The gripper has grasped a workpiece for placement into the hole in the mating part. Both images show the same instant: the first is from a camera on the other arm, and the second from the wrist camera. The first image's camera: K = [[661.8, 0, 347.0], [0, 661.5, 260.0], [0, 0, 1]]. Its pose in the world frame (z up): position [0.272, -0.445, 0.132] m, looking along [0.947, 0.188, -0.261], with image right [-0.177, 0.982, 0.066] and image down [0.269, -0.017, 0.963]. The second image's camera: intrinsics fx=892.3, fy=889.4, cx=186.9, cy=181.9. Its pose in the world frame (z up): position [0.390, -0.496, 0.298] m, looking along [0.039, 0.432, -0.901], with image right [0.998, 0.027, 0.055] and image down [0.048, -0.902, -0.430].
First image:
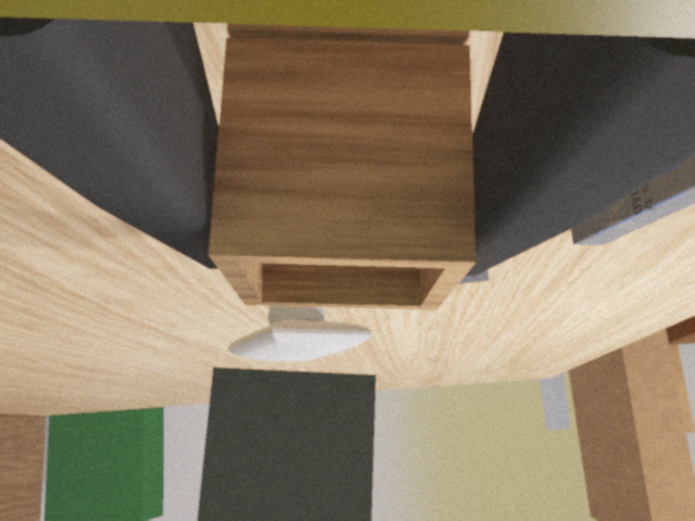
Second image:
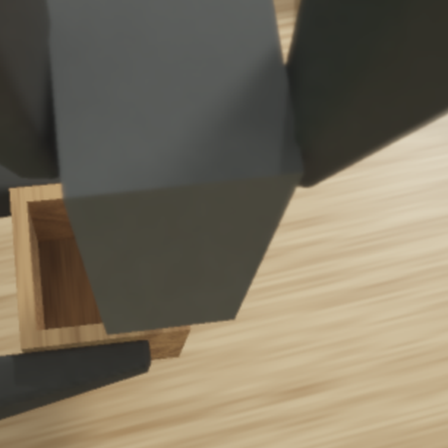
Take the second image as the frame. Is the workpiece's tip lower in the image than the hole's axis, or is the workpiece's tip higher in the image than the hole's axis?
Lower
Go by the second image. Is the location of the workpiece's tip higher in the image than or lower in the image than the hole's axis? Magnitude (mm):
Lower, 5 mm
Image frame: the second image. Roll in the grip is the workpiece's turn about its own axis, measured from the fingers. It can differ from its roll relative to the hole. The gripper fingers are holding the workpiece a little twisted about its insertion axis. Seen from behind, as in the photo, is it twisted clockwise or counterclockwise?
Counterclockwise
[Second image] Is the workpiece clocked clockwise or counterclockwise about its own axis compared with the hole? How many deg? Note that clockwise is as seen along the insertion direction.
0°
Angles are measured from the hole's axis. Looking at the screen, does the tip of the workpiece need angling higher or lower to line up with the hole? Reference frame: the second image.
Lower
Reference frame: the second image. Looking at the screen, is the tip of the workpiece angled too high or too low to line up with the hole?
Too high
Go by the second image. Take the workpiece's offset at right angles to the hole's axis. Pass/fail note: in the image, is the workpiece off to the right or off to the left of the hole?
Off to the right
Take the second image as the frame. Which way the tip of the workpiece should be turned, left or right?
It should be turned to the left.
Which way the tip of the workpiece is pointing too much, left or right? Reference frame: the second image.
It points too much to the right.
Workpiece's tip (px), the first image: [298, 380]
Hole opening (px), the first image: [341, 287]
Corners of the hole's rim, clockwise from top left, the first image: [238, 262], [445, 268], [420, 306], [261, 302]
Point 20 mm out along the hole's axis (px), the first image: [338, 409]
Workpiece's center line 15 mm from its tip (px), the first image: [293, 467]
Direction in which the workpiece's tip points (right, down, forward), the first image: [0.04, -0.95, 0.30]
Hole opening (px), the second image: [98, 257]
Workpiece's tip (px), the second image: [163, 265]
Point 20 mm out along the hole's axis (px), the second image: [97, 231]
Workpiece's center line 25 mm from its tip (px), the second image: [164, 233]
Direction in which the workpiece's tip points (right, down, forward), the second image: [-0.03, 0.32, 0.95]
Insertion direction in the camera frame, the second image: [-0.08, 0.35, 0.93]
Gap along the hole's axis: 15 mm
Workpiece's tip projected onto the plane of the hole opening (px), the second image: [160, 282]
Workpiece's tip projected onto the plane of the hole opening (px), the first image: [302, 301]
